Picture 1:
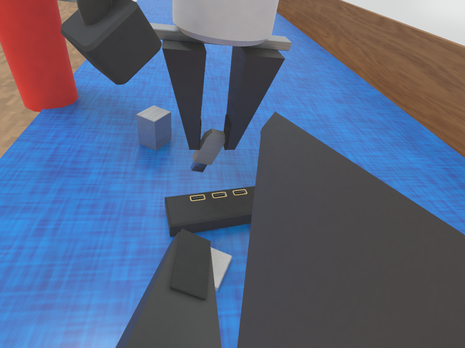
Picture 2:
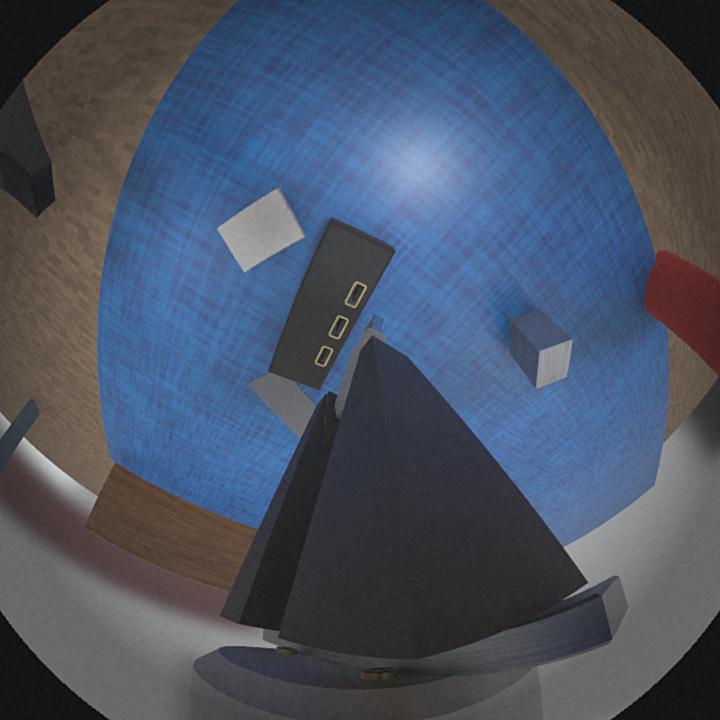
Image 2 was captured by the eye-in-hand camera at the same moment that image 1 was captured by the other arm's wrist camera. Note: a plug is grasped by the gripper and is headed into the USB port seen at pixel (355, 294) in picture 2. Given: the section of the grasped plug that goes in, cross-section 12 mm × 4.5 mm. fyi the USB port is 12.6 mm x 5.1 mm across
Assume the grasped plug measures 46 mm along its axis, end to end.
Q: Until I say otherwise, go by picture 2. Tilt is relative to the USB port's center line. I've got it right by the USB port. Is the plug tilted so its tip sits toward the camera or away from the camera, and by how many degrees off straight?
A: Tip toward the camera, 13°

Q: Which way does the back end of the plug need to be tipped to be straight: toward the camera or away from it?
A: The back end needs to be tipped toward the camera.

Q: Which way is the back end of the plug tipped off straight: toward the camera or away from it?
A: The back end is tipped away from the camera.

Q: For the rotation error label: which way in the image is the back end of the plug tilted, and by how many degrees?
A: Left, 15°

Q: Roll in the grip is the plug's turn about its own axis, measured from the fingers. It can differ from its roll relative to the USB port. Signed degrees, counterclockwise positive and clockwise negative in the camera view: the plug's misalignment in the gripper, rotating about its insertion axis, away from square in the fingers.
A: 8°

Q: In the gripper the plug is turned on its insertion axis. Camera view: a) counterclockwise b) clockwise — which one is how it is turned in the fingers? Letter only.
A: a

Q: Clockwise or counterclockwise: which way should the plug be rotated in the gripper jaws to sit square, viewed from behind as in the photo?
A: Clockwise

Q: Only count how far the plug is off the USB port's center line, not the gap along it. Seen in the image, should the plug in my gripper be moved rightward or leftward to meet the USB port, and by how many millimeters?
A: Leftward, 7.5 mm

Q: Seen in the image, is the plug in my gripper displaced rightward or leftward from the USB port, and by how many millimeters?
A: Rightward, 7.5 mm

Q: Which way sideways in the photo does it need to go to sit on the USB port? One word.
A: left

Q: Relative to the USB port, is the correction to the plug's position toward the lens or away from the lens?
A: Toward the lens

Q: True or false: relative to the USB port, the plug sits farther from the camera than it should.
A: True
